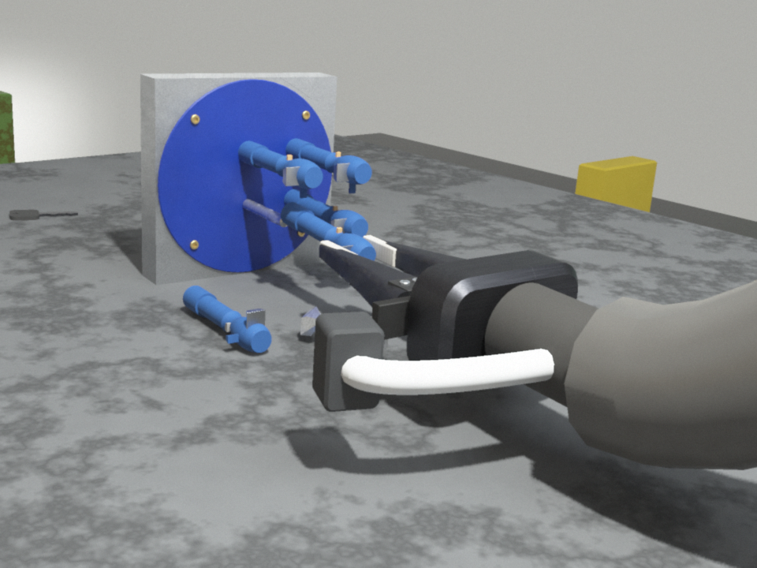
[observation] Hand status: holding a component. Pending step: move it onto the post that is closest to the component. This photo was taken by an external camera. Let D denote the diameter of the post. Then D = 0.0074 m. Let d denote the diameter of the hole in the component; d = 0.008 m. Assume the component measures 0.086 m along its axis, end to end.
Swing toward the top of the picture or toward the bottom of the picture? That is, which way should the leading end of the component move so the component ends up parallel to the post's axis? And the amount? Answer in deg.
down, 3 degrees
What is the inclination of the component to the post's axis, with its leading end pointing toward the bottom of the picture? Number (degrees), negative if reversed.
-3
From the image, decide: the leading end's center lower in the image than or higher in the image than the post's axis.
higher
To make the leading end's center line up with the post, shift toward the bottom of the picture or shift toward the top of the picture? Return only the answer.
down
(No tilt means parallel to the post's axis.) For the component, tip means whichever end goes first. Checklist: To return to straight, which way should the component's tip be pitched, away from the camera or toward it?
The tip should be pitched 3° away from the camera.
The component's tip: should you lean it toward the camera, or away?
away
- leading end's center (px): (290, 213)
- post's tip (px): (285, 222)
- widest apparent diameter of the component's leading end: 23 px
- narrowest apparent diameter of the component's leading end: 19 px
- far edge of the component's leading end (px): (298, 217)
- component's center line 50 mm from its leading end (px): (333, 237)
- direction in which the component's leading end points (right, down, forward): [-0.60, -0.36, 0.72]
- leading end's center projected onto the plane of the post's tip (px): (289, 212)
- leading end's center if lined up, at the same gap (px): (286, 222)
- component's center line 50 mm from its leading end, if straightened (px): (331, 232)
